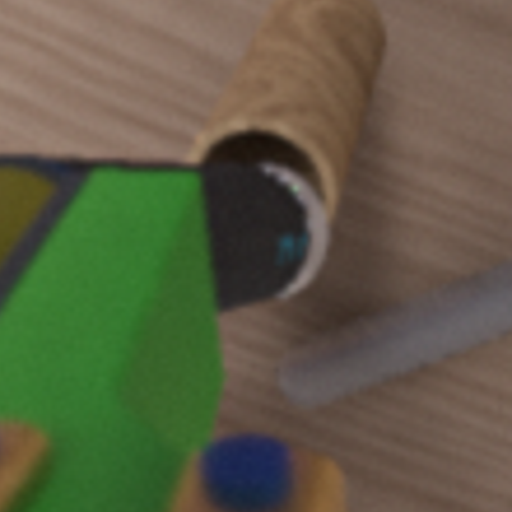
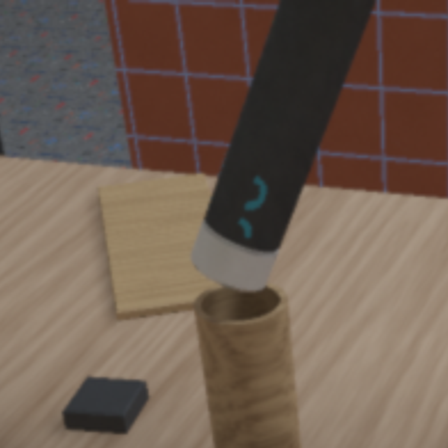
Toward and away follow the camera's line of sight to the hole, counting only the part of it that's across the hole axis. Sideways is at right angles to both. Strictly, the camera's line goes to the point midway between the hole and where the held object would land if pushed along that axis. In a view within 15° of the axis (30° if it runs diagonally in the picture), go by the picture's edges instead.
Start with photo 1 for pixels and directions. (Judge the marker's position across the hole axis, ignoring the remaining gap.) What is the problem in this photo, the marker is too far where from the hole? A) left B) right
B

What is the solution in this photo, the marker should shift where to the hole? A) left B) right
A

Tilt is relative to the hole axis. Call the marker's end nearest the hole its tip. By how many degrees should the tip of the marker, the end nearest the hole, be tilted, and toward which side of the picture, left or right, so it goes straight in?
14° to the left

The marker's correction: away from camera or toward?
Toward the camera.

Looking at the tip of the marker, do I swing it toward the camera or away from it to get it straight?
Toward

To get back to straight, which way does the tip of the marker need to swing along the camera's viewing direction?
Toward the camera

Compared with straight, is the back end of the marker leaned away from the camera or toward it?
Toward the camera
